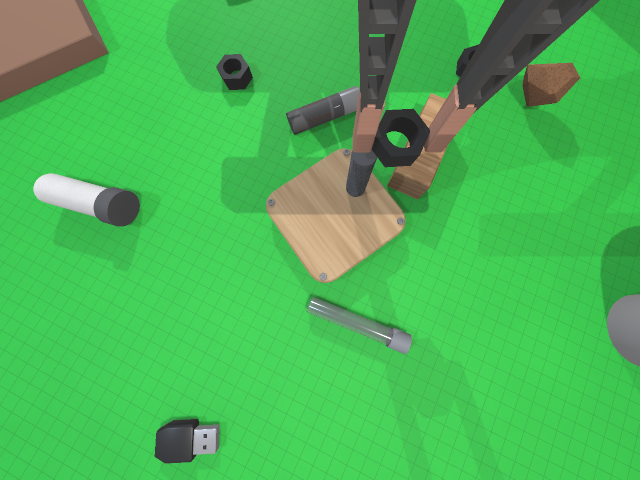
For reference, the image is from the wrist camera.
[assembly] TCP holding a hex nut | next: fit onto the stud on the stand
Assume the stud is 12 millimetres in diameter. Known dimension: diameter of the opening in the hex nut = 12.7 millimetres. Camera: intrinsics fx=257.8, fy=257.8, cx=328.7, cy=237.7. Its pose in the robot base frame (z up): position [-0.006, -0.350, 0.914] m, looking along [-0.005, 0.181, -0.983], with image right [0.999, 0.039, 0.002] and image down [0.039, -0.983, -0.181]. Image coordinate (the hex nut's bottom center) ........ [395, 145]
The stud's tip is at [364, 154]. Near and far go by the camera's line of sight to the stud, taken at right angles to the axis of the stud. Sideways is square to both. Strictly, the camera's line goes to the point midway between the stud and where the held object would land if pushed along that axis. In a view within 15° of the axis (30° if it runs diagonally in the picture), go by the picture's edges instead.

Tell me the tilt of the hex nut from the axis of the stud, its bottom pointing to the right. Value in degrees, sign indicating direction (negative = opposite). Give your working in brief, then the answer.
Bottom at [395, 145]
10 mm back along its center line: [402, 132]
If it were straight, that would be at [401, 131]
The difference has a component of 1.3 px to the right
At about 2.6 px/mm, that's 1.3 / 2.6 = 0.5 mm
Its back end leans asin(0.5 / 10) = 3° that way, so its bottom points to the left
So: -3
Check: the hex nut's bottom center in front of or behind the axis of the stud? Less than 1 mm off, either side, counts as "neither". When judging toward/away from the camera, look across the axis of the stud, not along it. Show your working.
Bottom at [395, 145], stud at [364, 154]
Gap along the axis ≈ 6.7 mm
Pushed straight on, it lands at [391, 153]
Its miss has a component of 9.7 px away from the viewer
Scale that way ≈ 2.05 px/mm
Offset = 9.7 / 2.05 = 4.7 mm
So: behind
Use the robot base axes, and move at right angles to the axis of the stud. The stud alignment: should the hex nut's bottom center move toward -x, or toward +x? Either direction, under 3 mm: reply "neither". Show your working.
Move to the right ≈ -11.0 mm, along [0.95, -0.32, 0.00]
Move away from the viewer ≈ -4.7 mm, along [0.32, 0.95, 0.00]
x: -11.0 × 0.95 + -4.7 × 0.32 = -12.0 mm
So: -x
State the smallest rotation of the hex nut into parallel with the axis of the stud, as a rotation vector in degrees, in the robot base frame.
[-3, -2, 0]
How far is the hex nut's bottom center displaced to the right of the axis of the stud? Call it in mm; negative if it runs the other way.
11.0
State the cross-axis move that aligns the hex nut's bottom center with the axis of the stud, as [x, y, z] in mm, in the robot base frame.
[-12.0, -1.0, 0.0]
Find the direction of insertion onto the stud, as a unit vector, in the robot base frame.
[0.00, 0.00, -1.00]
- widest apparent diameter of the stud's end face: 26 px
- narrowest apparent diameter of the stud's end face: 23 px
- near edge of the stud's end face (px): [360, 165]
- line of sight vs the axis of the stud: 29°
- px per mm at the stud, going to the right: 2.2
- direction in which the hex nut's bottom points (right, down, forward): [-0.04, 0.14, 0.99]
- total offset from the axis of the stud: 12.0 mm
